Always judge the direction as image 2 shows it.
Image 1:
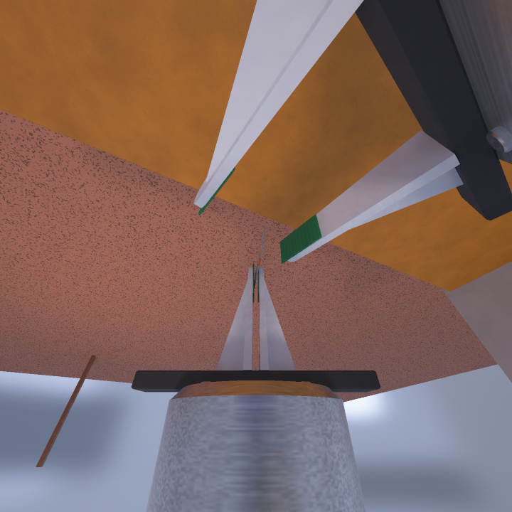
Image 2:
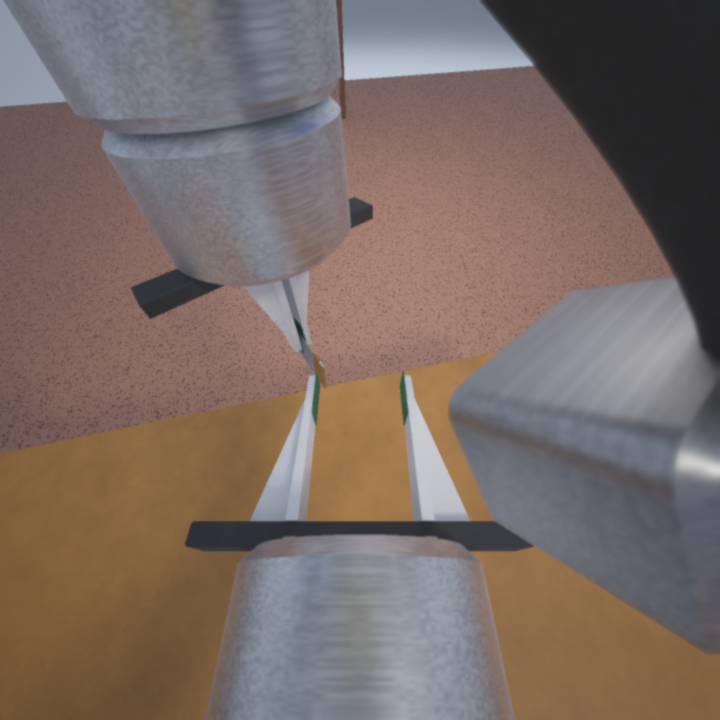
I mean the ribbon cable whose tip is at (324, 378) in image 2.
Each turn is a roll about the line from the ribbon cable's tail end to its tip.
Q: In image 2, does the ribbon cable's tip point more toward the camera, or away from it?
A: Toward
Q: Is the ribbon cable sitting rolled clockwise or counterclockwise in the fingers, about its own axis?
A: Clockwise
